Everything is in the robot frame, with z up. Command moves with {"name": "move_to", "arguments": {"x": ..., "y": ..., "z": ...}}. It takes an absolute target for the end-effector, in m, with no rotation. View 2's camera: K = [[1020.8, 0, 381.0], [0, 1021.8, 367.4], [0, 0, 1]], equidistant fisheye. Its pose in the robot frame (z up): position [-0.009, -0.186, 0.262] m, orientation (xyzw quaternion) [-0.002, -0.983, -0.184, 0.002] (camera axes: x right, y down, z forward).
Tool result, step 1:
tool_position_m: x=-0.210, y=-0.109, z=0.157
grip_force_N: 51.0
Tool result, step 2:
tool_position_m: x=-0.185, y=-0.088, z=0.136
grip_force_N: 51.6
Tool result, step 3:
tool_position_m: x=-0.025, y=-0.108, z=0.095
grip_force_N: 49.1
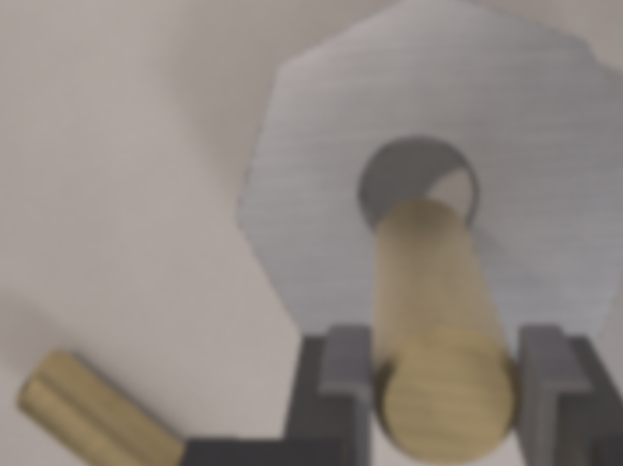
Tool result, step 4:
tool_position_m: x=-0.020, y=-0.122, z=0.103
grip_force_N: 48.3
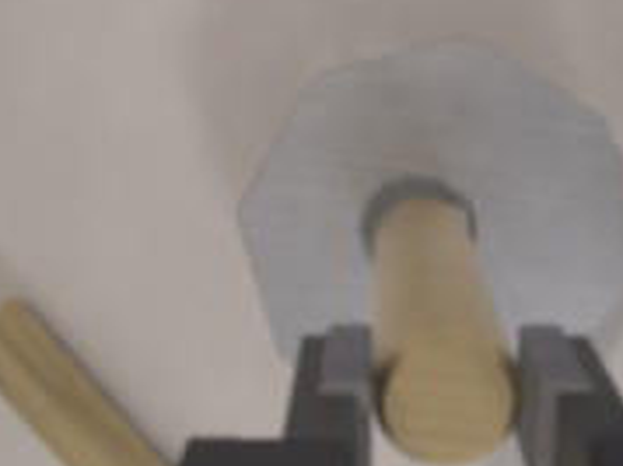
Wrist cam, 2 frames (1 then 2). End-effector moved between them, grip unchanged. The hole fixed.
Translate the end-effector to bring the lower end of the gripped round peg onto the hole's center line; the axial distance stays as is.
{"name": "move_to", "arguments": {"x": -0.019, "y": -0.123, "z": 0.103}}

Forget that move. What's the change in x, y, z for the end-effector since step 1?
x=0.190, y=-0.013, z=-0.054
